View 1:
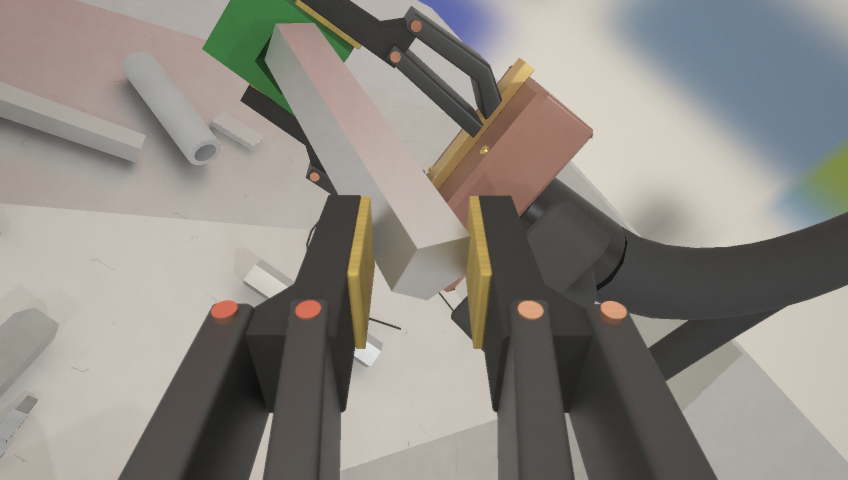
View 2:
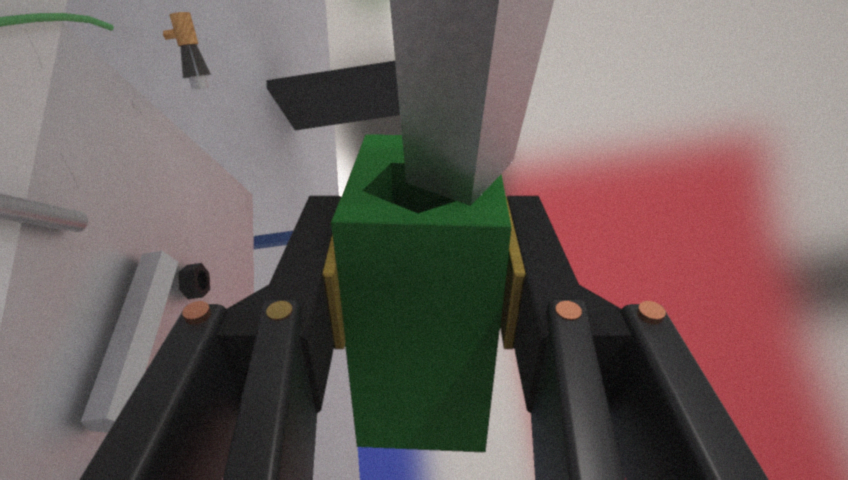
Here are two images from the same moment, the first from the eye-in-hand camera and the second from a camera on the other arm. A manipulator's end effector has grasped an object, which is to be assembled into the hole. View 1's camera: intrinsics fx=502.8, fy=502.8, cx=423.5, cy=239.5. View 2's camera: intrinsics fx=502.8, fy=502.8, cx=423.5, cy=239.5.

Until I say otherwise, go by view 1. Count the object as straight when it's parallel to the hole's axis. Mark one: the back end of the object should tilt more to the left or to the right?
left

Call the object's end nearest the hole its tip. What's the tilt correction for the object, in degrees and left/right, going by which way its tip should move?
24° right

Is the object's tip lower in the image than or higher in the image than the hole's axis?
higher

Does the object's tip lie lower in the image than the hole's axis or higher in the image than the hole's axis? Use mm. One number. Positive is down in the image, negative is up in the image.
-6

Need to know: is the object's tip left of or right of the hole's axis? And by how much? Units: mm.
right, 5 mm

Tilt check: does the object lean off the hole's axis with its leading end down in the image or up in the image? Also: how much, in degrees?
up, 19°

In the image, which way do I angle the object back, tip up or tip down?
Tip down

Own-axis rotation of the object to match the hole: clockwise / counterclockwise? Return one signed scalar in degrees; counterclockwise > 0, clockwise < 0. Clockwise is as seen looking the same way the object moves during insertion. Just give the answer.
-15

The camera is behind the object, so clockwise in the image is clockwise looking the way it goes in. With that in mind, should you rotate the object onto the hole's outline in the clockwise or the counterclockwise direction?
Rotate it in the clockwise direction.
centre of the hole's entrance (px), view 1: (288, 62)
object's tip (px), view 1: (295, 49)
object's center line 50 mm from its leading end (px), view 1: (339, 118)
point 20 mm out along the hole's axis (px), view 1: (278, 71)
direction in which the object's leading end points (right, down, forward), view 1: [-0.45, -0.69, 0.57]
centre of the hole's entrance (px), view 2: (421, 183)
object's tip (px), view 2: (455, 157)
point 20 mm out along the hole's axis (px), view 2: (421, 96)
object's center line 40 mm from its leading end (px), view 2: (466, 4)
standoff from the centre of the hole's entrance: 7 mm
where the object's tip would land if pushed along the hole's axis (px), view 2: (454, 183)
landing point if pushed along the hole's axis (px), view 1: (298, 46)
